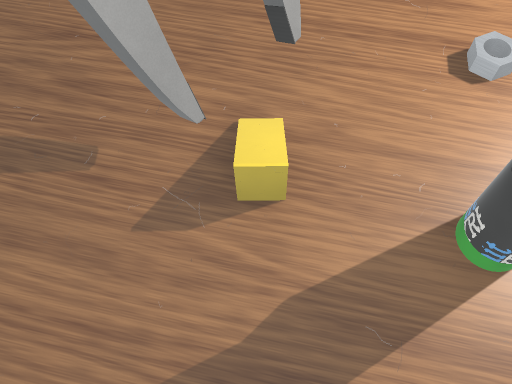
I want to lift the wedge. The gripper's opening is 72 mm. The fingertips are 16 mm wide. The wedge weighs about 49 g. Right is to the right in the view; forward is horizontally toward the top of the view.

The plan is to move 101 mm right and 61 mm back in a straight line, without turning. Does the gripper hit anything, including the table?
No.
